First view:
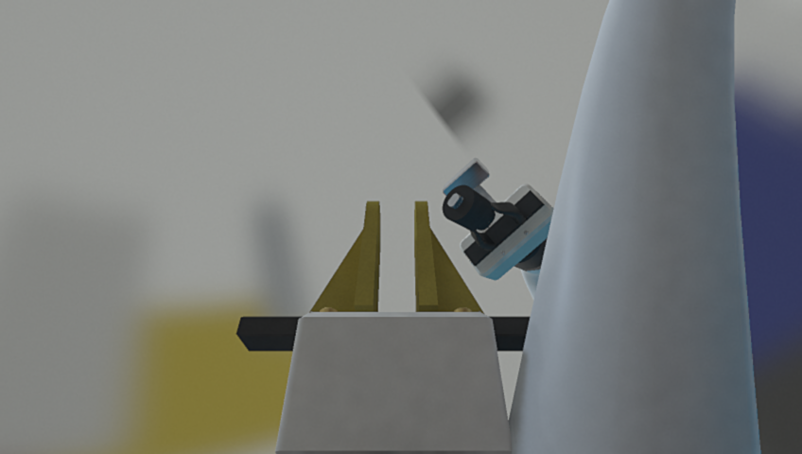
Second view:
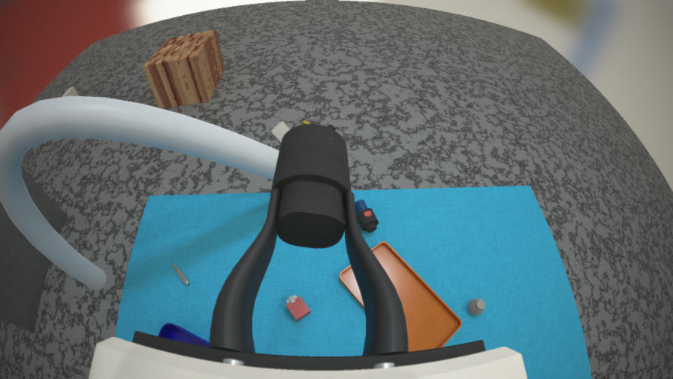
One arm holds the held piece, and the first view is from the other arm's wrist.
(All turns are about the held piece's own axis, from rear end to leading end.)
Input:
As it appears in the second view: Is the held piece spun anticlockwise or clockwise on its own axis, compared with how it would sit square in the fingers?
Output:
clockwise
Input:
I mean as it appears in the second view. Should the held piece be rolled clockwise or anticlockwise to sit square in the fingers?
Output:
anticlockwise
